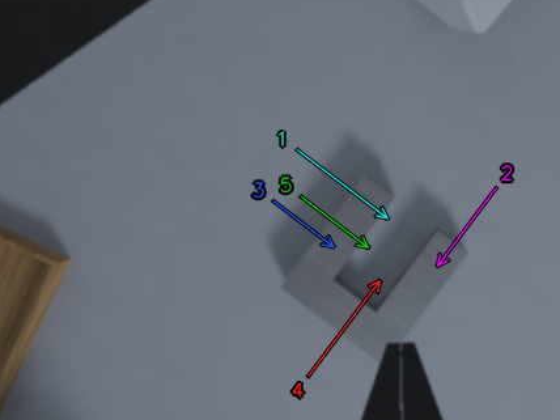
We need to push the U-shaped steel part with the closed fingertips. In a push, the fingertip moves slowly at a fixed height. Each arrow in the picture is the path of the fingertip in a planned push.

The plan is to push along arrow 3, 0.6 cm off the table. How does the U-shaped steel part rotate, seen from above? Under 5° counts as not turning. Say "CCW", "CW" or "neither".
neither
